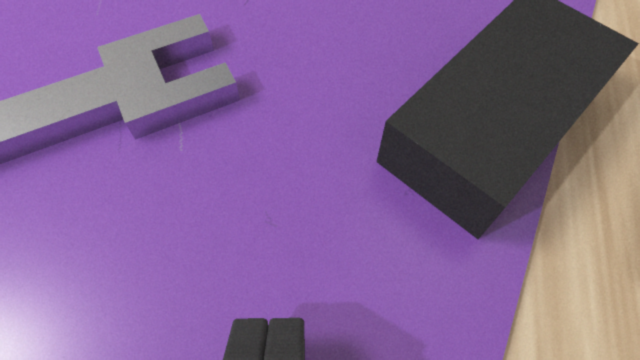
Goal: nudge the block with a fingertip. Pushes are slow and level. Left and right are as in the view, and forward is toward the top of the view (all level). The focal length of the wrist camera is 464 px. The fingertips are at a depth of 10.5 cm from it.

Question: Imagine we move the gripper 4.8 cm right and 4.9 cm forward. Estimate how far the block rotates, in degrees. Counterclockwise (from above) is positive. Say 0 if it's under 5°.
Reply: 0
